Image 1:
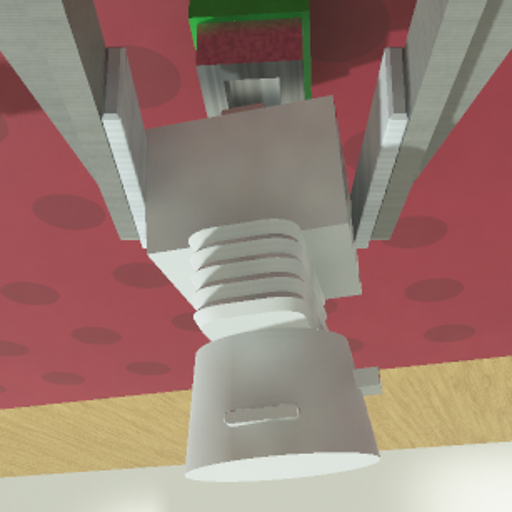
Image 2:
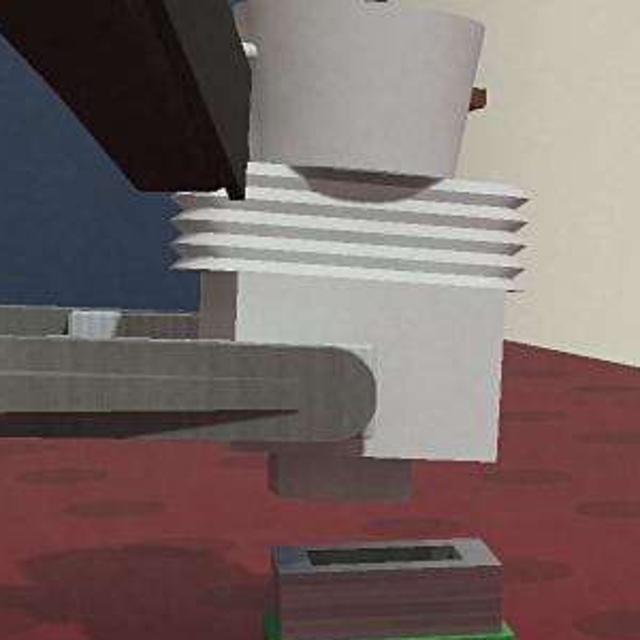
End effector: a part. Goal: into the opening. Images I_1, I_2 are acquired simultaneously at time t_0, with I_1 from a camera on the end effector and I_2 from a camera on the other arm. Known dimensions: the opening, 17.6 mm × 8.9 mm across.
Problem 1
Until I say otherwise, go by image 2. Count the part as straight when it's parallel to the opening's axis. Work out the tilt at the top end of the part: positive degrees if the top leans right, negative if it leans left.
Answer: +4°
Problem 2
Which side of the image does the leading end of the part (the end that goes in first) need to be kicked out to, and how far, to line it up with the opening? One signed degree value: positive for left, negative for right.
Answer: -4°
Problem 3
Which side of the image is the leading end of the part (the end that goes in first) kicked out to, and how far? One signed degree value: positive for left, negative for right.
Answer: 4°
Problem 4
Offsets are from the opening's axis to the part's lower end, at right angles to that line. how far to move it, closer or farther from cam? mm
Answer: farther, 0.6 mm
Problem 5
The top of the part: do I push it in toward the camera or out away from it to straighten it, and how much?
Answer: In toward the camera, 5 degrees
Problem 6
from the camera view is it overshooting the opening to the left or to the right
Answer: to the left
